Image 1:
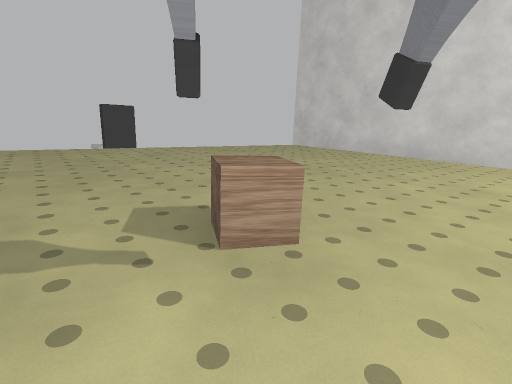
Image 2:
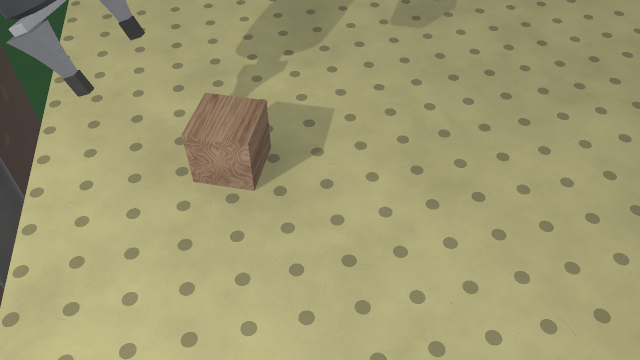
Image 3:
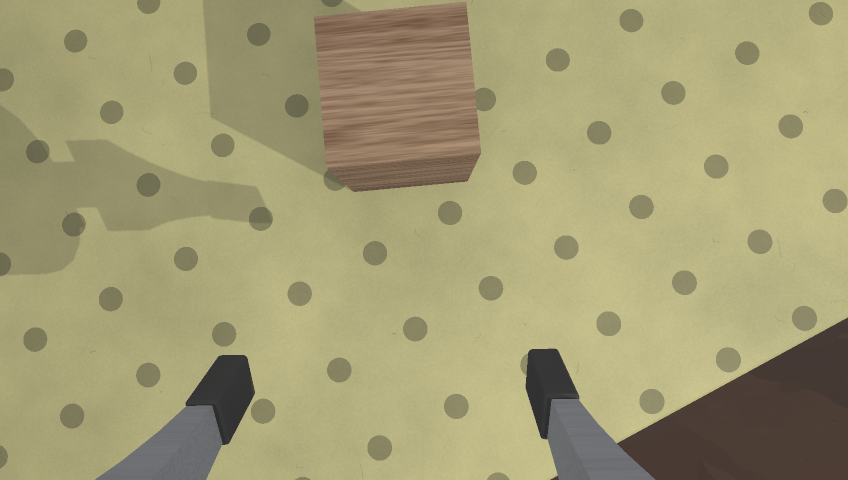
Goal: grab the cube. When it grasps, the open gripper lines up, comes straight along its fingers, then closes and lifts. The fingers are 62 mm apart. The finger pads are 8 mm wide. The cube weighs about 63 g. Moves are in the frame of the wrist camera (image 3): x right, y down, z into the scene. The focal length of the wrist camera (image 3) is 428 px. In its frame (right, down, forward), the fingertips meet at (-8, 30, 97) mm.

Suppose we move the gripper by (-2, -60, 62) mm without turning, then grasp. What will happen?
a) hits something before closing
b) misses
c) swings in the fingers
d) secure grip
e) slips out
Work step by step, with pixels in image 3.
Open fingertips: (313, 161) and (480, 157)
Their height above the table: 18 mm
Way in: clear.
The fingers overlap it by 29 mm from their tips.
Width at the pads: 46 mm
Once gripped, the pads press on it head-on.
Weight: about 63 g
Center of mass: (401, 110)
The pads can hold that.
Answer: d

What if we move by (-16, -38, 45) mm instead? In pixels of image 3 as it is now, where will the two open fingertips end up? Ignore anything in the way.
(257, 217) and (444, 213)

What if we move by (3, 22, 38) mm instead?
(310, 405) and (507, 401)

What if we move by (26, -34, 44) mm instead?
(384, 228) and (573, 224)
